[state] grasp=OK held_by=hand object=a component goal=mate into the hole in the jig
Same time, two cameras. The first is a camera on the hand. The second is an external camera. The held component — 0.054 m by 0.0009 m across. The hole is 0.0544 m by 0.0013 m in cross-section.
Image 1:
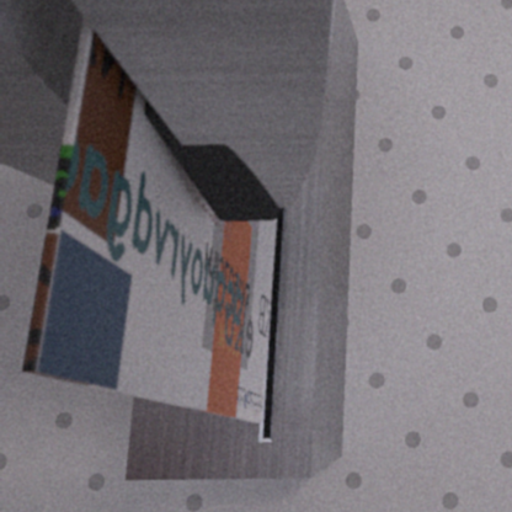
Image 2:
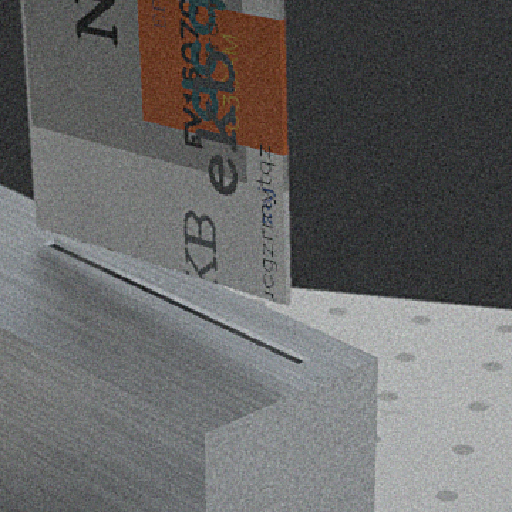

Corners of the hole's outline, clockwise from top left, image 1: (280, 143), (287, 143), (269, 433), (262, 433)
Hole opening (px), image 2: (169, 298)
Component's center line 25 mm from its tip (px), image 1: (243, 226)
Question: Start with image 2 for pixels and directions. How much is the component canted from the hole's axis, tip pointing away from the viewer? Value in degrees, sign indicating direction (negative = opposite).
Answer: -6
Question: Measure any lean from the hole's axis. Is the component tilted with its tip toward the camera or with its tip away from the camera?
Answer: It's tilted 6° with its tip toward the camera.
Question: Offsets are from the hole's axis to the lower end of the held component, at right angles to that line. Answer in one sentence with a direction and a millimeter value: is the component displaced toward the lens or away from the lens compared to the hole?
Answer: It is displaced 2.1 mm away from the lens.
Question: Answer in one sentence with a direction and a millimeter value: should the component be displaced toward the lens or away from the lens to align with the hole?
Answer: It should be displaced 2.1 mm toward the lens.
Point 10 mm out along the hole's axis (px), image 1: (262, 275)
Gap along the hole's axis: 4.3 mm
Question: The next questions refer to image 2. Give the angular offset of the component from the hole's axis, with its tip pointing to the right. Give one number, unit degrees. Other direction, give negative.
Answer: 1
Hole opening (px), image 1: (275, 282)
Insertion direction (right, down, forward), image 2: [0.01, 0.86, 0.51]
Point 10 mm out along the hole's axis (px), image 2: (168, 233)
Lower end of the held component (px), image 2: (156, 264)
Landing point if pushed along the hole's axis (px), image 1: (276, 267)
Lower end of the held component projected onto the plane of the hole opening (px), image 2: (157, 292)
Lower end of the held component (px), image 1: (271, 264)
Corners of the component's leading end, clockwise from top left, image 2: (42, 229), (46, 228), (283, 302), (279, 304)
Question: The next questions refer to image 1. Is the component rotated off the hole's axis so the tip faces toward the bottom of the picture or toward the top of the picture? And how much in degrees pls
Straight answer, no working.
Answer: Down, 6 degrees
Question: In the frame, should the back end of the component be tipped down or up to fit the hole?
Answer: down
